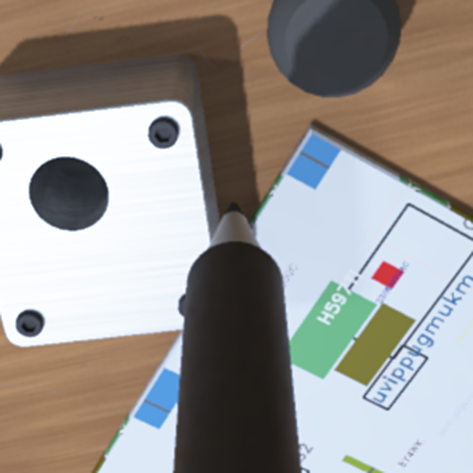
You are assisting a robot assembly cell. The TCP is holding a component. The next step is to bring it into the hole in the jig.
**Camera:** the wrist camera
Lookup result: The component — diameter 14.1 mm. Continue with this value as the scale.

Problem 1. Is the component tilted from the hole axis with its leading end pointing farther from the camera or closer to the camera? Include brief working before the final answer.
If it were straight, the component would be seen about 24° from end-on
It's seen about 21° from end-on
Its back end leans 24 - 21 = 3° closer to the camera, so its leading end points farther from the camera
Final answer: Farther
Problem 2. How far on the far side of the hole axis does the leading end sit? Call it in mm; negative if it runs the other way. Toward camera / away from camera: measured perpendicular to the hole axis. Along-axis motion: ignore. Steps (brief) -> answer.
Leading end at (233, 205), hole at (68, 194)
Gap along the axis ≈ 15.6 mm
Pushed straight in, it lands at (234, 169)
Its miss has a component of 52.9 px closer to the camera
Scale that way ≈ 5.17 px/mm
Offset = 52.9 / 5.17 = 10.2 mm
Final answer: -10.2
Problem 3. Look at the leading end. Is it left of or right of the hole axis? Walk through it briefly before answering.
Leading end at (233, 205), hole at (68, 194)
Gap along the axis ≈ 15.6 mm
Pushed straight in, it lands at (234, 169)
Its miss has a component of 159.5 px right
Scale that way ≈ 5.59 px/mm
Offset = 159.5 / 5.59 = 28.5 mm
Final answer: Right
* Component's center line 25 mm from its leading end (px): (234, 266)
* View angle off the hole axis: 25 degrees
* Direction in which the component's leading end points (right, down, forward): [-0.01, -0.50, 0.87]
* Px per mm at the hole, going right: 5.6
